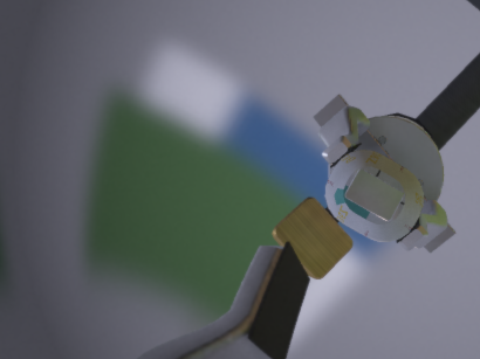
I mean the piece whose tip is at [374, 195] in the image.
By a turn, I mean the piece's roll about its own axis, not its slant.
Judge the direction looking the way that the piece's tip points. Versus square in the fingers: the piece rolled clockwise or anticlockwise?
clockwise
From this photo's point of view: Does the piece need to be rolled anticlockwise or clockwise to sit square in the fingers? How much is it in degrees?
19° clockwise
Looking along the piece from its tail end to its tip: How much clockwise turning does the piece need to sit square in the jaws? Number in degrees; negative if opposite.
-19
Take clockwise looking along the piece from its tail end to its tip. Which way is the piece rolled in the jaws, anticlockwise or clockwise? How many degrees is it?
19° clockwise
